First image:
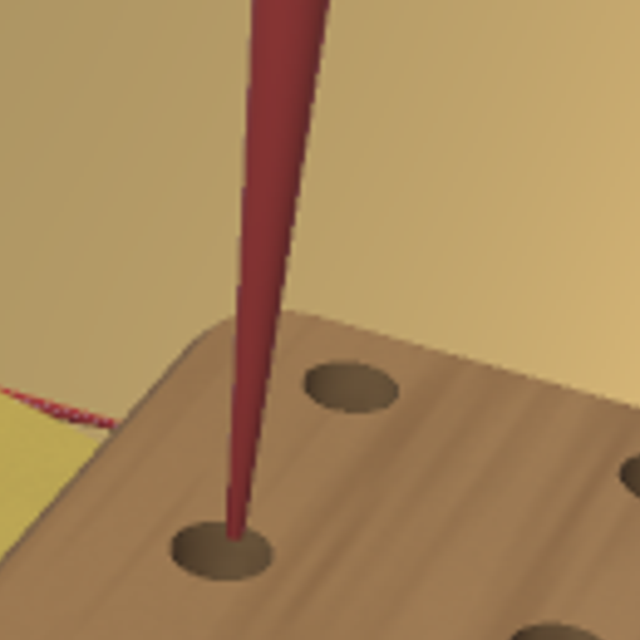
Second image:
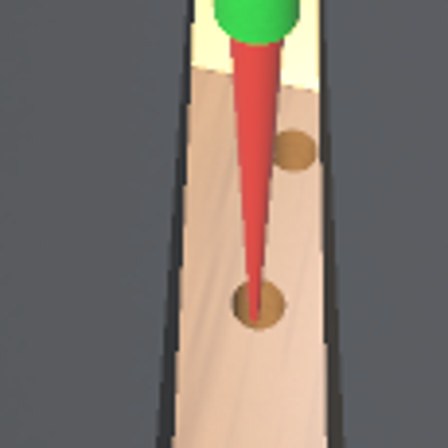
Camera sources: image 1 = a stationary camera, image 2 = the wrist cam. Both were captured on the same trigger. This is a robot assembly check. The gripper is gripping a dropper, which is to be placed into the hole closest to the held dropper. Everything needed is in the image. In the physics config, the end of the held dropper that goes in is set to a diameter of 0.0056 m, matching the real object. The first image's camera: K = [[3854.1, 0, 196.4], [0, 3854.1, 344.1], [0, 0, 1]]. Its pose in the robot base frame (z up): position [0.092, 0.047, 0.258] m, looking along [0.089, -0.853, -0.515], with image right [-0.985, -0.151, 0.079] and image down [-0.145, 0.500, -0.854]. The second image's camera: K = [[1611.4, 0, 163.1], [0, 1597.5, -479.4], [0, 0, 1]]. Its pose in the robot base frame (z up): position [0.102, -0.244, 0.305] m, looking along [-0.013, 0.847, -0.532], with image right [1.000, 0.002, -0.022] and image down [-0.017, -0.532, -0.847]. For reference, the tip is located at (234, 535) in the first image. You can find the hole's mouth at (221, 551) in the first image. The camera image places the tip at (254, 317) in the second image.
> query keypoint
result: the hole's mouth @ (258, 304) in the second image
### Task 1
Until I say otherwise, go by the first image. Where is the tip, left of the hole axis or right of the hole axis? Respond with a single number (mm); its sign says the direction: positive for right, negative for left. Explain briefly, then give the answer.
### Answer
Tip at (234, 535), hole at (221, 551)
Gap along the axis ≈ 0.2 mm
Pushed straight in, it lands at (234, 537)
Its miss has a component of 11.7 px right
Scale that way ≈ 17.19 px/mm
Offset = 11.7 / 17.19 = 0.7 mm
So: 0.7
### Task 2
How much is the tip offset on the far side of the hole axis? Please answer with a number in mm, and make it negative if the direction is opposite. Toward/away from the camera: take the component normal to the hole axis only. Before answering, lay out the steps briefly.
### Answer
The first image: tip at (234, 535), hole at (221, 551)
The second image: tip at (254, 317), hole at (258, 304)
Let g be the gap along the axis, d the offset away from the first image's camera, and s the offset to the right in the first image
s ≈ 0.7 mm
In the first image it looks 1.0 mm out along the axis: 0.83 g + 0.56 d = 1.0
In the second image it looks -1.3 mm out along the axis: 0.53 g - 0.84 d - 0.13 s = -1.3
Solving: g = 0.2 mm, d = 1.5 mm
So: 1.5
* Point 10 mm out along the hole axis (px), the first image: (235, 405)
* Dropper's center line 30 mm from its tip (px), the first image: (282, 77)
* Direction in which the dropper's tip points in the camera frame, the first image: [-0.08, 0.85, 0.52]
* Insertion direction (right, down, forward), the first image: [-0.08, 0.85, 0.51]
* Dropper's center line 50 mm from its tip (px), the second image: (256, 15)
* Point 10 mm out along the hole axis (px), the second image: (259, 251)
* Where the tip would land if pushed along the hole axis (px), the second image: (254, 317)
